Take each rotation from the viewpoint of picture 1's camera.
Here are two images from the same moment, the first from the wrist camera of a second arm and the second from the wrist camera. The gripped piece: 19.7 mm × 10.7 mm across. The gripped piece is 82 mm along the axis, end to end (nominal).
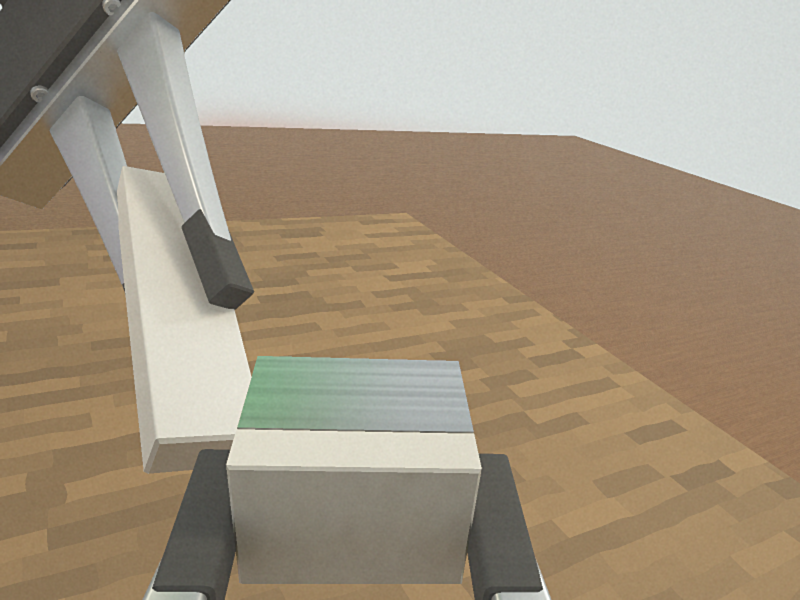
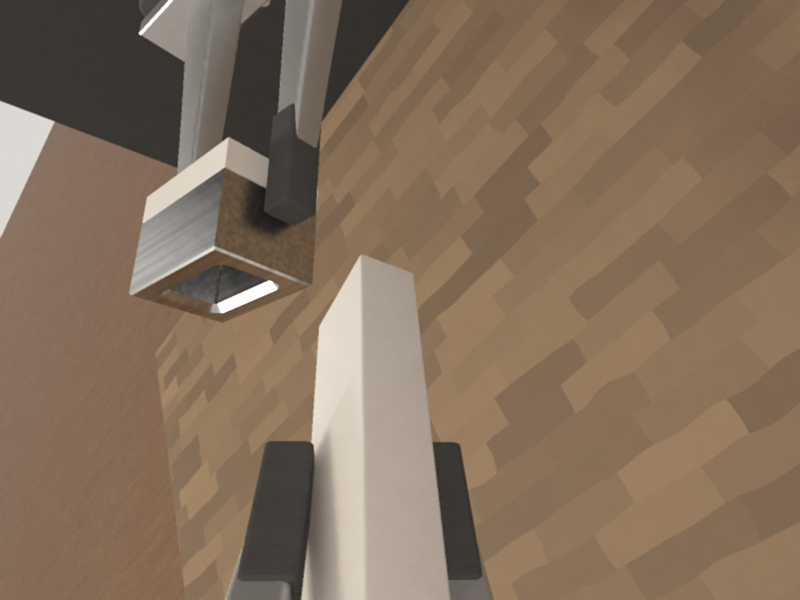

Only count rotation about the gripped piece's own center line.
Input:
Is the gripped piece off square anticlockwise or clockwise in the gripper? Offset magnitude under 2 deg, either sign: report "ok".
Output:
anticlockwise

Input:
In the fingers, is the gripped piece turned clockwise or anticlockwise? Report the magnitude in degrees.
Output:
anticlockwise, 24.3 deg
